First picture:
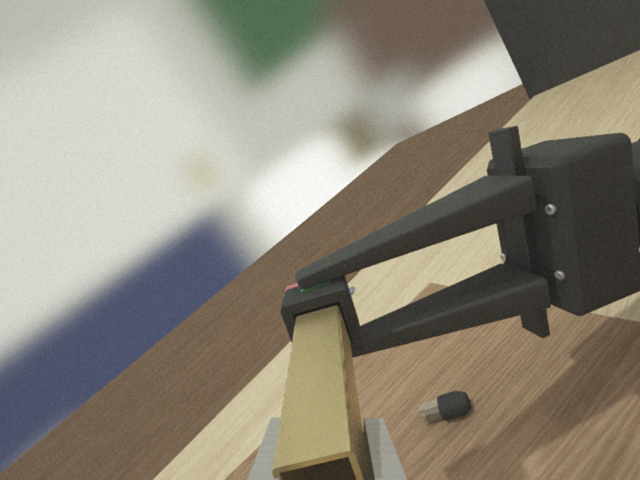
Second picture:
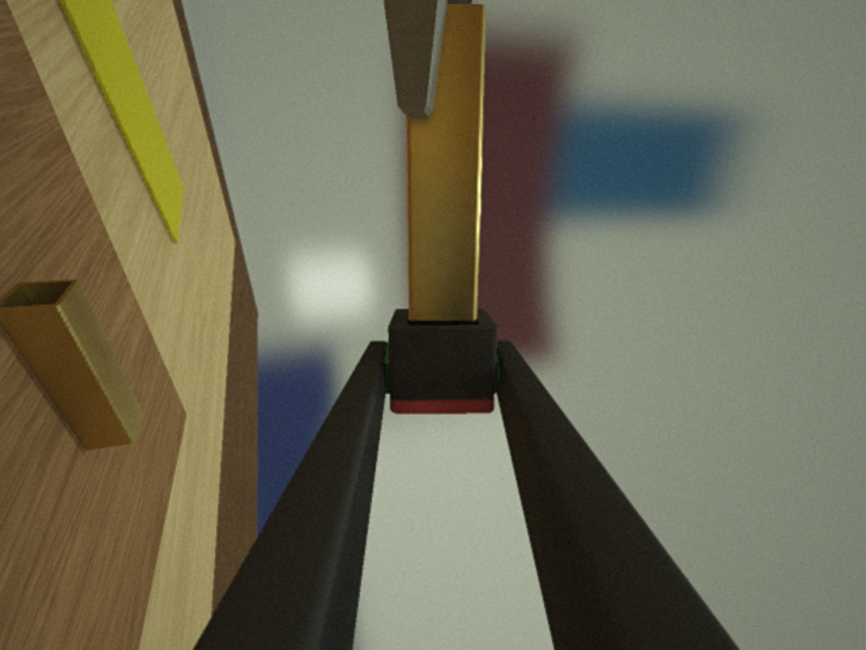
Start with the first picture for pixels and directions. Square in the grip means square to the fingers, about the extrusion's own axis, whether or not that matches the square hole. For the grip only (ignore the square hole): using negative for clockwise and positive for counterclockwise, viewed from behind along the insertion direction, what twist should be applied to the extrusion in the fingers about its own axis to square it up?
-17°
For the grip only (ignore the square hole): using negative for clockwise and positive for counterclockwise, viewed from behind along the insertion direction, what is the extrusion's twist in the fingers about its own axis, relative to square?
17°
